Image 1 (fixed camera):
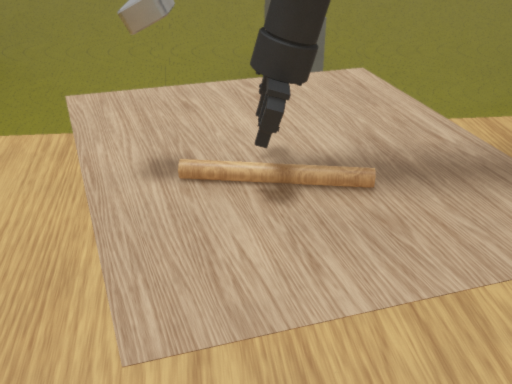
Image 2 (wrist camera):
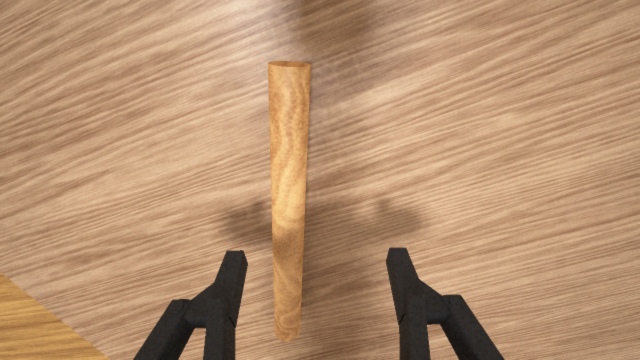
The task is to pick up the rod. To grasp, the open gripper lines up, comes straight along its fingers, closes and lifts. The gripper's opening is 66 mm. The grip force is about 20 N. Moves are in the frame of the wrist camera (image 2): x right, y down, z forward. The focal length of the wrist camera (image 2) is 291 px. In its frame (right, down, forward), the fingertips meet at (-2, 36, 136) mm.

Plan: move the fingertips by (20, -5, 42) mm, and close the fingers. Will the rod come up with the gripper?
No.
